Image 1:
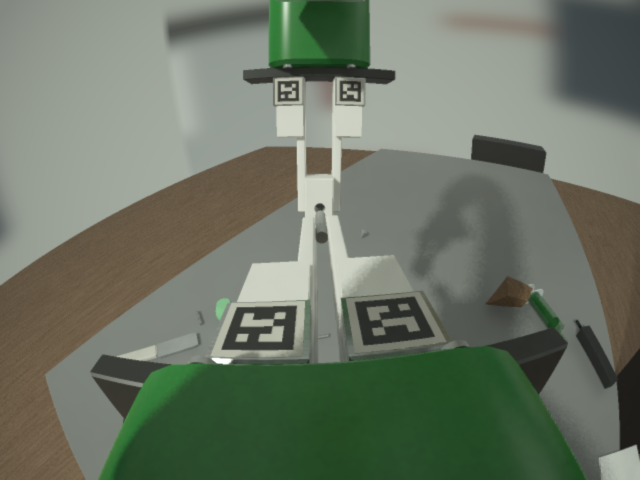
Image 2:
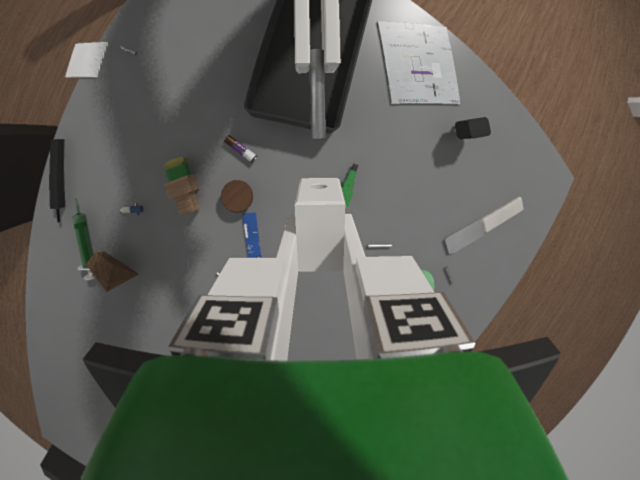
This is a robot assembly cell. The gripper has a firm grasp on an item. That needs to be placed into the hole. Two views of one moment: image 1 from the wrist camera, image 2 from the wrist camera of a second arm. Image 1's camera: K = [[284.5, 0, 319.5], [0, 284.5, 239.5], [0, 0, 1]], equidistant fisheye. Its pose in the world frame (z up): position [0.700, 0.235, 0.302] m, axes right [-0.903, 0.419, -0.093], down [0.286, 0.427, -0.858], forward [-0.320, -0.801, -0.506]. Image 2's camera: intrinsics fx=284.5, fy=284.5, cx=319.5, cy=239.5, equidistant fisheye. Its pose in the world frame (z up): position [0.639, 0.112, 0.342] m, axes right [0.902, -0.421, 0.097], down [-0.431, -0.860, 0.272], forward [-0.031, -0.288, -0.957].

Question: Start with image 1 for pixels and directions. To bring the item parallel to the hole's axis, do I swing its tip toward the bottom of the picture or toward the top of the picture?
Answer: Down
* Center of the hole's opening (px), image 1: (320, 208)
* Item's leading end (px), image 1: (320, 215)
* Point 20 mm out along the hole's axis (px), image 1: (320, 217)
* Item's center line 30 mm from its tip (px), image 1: (321, 236)
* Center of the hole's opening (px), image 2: (318, 186)
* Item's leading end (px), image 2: (318, 137)
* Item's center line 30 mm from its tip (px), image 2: (316, 55)
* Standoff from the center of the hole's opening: 18.4 mm
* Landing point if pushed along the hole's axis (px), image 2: (318, 186)
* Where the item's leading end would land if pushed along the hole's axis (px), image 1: (319, 208)

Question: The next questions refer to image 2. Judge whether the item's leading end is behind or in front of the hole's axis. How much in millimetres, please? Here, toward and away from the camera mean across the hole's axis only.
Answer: In front, 0.4 mm
